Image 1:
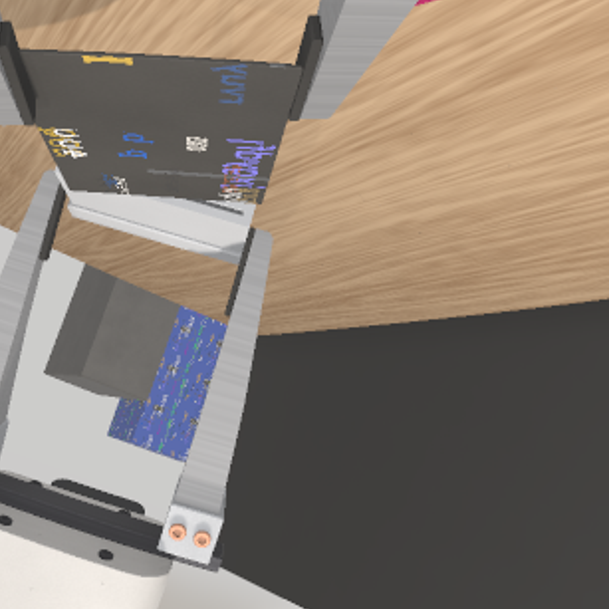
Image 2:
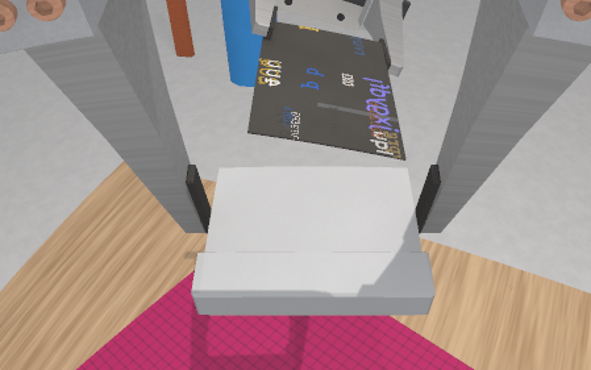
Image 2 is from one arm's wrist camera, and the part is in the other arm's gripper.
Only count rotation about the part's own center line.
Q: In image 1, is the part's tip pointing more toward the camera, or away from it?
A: Away

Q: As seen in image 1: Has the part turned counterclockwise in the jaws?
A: No

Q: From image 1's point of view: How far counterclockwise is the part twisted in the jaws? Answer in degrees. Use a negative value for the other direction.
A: -5.8

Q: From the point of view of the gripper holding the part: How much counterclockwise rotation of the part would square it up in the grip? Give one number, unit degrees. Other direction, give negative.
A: 5.8
